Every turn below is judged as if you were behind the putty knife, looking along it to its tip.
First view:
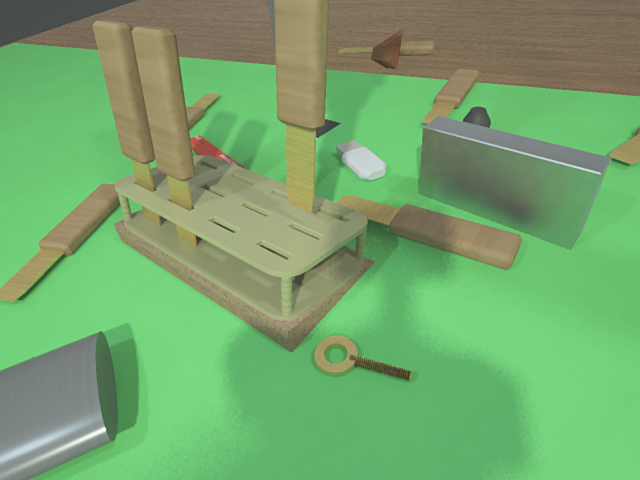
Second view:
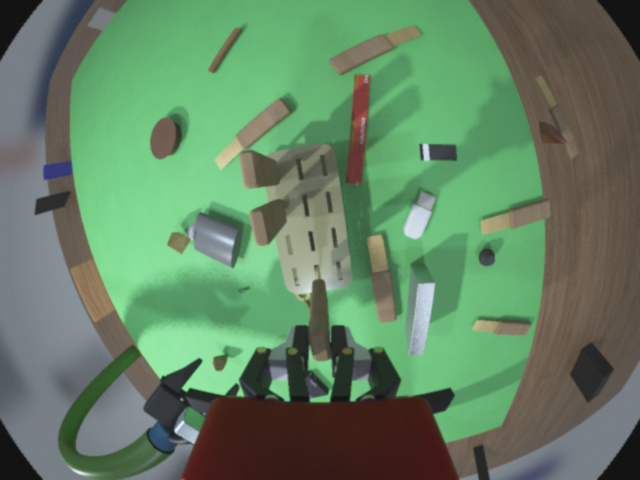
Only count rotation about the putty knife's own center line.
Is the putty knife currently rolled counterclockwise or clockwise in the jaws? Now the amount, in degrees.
Counterclockwise, 8 deg
